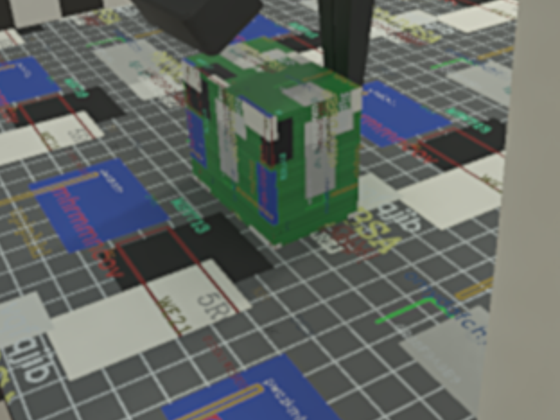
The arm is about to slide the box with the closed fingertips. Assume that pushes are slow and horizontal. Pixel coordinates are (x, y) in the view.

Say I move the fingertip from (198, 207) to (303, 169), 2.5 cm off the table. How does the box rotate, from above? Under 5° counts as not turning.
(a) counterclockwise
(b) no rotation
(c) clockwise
a
